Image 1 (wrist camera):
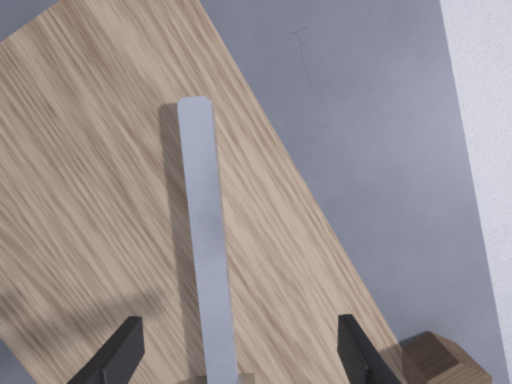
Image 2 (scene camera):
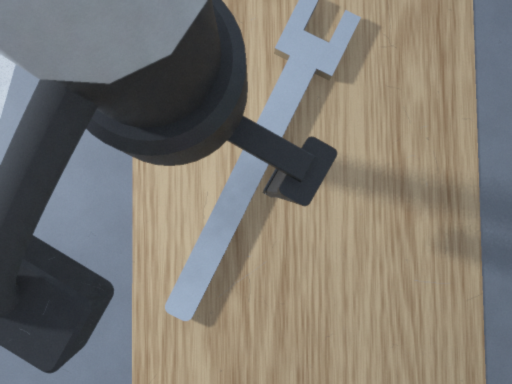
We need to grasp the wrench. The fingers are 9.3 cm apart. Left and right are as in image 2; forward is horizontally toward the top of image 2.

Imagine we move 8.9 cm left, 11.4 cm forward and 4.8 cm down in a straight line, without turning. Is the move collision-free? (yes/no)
yes
